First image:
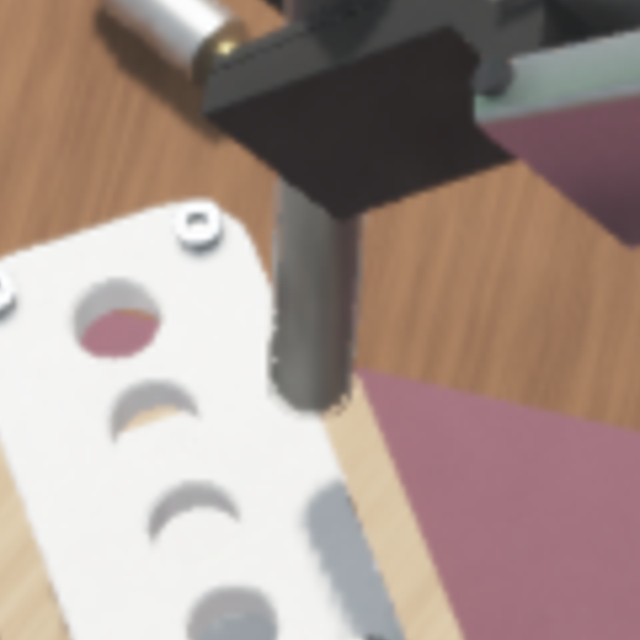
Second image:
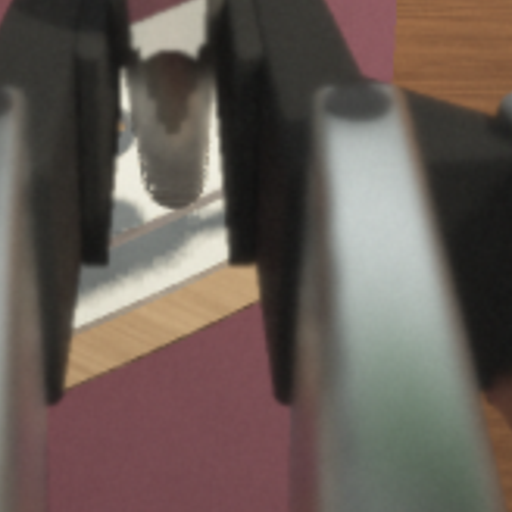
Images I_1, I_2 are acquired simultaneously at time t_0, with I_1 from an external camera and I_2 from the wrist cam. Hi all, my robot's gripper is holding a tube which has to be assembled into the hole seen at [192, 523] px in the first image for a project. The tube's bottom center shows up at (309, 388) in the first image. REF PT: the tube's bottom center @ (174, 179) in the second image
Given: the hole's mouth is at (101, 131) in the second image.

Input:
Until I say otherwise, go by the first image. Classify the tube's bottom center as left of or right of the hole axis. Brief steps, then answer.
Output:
Bottom at (309, 388), hole at (192, 523)
Gap along the axis ≈ 11.8 mm
Pushed straight in, it lands at (324, 441)
Its miss has a component of 149.8 px right
Scale that way ≈ 8.0 px/mm
Offset = 149.8 / 8.0 = 18.7 mm
So: right

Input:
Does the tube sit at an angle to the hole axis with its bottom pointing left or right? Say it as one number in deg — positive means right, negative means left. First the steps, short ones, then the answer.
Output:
Bottom at (309, 388)
30 mm back along its center line: (318, 253)
If it were straight, that would be at (268, 244)
The difference has a component of 44.7 px right
At about 8.47 px/mm, that's 44.7 / 8.47 = 5.3 mm
Its rear end leans asin(5.3 / 30) = 10° that way, so its bottom points left
So: -10

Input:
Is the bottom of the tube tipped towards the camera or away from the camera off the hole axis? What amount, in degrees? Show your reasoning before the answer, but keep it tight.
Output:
Bottom at (309, 388)
30 mm back along its center line: (318, 253)
If it were straight, that would be at (268, 244)
The difference has a component of 18.8 px towards the camera
At about 7.09 px/mm, that's 18.8 / 7.09 = 2.7 mm
Its rear end leans asin(2.7 / 30) = 5° that way, so its bottom points away from the camera
So: 5 degrees away

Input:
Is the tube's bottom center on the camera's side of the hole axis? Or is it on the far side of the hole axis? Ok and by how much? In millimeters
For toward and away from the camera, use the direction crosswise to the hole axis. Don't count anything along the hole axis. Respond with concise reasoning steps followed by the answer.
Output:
The first image: bottom at (309, 388), hole at (192, 523)
The second image: bottom at (174, 179), hole at (101, 131)
Let g be the gap along the axis, d the offset away from the first image's camera, and s the offset to the right in the first image
s ≈ 18.7 mm
In the first image it looks 11.5 mm out along the axis: 0.56 g + 0.83 d - 0.02 s = 11.5
In the second image it looks 11.0 mm across the axis (right is positive): 0.97 d + 0.26 s = 11.0
Solving: g = 11.8 mm, d = 6.3 mm
So: 6.3 mm to the far side
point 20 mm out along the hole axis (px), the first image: (162, 433)
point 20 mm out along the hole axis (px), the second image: (95, 80)
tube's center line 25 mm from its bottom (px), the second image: (173, 144)
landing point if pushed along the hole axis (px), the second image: (174, 205)

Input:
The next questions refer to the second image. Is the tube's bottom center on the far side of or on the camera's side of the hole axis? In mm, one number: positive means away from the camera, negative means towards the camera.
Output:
-15.6
